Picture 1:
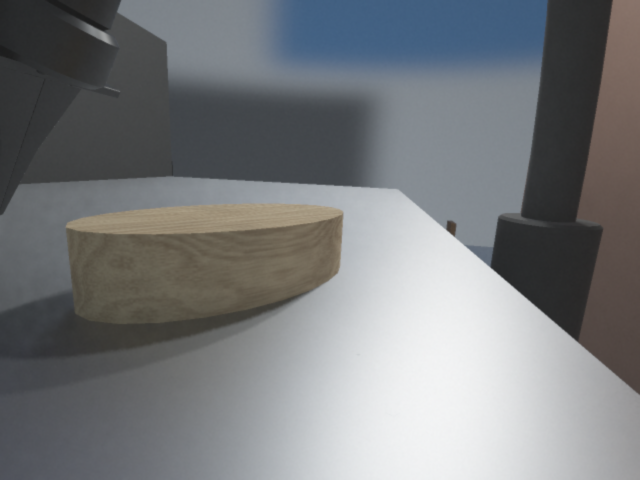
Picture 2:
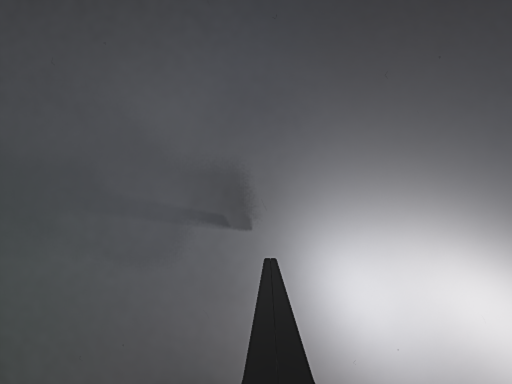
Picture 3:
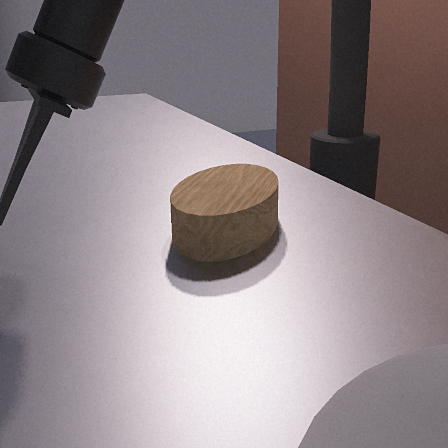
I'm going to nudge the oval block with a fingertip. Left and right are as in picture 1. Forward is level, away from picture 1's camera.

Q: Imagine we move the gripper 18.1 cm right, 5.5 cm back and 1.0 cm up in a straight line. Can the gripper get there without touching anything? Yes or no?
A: No
